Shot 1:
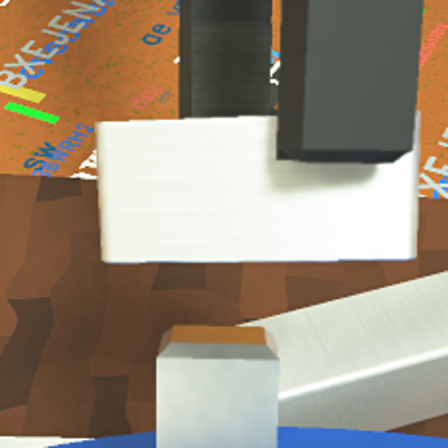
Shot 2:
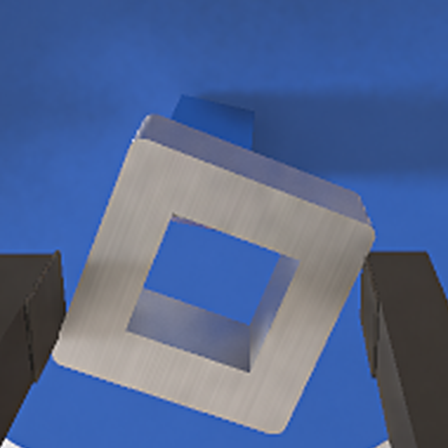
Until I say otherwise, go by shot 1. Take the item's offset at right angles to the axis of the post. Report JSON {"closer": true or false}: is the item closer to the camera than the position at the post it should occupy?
{"closer": false}
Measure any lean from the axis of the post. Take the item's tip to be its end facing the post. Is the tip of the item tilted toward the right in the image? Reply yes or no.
yes
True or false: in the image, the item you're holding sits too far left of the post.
False
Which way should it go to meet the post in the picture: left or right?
Left
